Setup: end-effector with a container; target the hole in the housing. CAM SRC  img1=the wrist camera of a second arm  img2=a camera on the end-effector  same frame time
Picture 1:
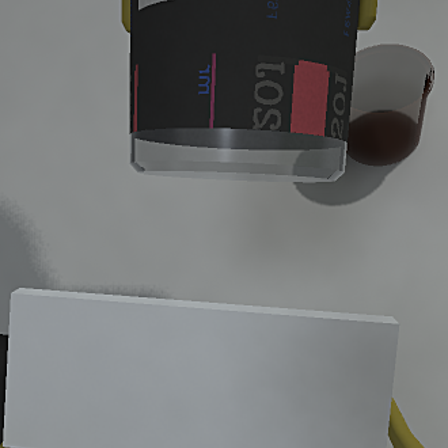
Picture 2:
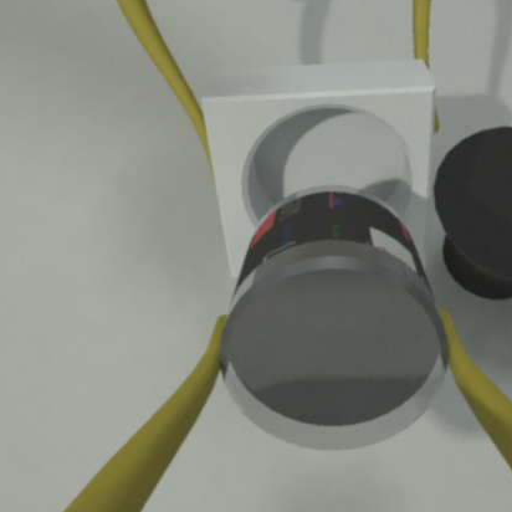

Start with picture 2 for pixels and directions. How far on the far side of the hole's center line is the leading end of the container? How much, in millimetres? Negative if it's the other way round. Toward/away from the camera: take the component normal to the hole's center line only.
+9
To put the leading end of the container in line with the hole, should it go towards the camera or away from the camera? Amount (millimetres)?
towards, 9 mm
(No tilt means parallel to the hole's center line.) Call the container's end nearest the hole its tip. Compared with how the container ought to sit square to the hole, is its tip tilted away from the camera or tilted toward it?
Away from the camera
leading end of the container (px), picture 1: [236, 177]
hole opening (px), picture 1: [217, 305]
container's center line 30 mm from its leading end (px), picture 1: [242, 47]
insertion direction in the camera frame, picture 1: [-0.08, 0.99, 0.09]
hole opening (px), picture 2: [330, 191]
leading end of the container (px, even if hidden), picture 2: [331, 264]
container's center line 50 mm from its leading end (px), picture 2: [333, 347]
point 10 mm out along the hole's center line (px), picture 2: [330, 204]
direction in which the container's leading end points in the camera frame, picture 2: [0.00, -0.43, 0.90]
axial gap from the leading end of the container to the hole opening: 33 mm
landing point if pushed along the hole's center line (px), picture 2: [330, 214]
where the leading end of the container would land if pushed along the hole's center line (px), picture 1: [225, 307]
